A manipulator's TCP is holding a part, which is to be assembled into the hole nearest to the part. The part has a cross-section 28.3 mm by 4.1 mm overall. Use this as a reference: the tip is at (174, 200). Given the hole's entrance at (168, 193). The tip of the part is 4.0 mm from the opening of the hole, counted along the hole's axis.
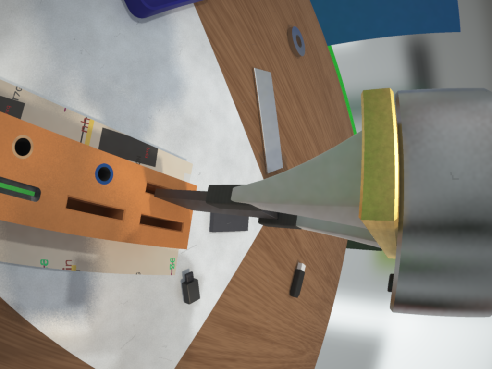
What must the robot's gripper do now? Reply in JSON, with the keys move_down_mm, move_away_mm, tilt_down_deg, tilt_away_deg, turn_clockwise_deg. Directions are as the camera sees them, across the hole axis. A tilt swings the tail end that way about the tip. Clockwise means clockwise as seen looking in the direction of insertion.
{"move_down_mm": -3.2, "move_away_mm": -1.3, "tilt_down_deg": -1, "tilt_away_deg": -1, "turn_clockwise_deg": -4}
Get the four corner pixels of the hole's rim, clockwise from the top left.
(147, 182), (187, 195), (186, 203), (145, 192)
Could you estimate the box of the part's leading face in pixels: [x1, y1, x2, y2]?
[153, 188, 193, 210]
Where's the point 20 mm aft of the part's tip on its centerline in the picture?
(202, 202)
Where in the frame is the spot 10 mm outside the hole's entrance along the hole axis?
(180, 194)
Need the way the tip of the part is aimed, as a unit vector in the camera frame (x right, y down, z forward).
[-0.83, -0.03, 0.55]
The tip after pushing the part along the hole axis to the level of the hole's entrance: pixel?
(169, 199)
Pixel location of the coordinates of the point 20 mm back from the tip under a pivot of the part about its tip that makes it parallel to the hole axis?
(202, 201)
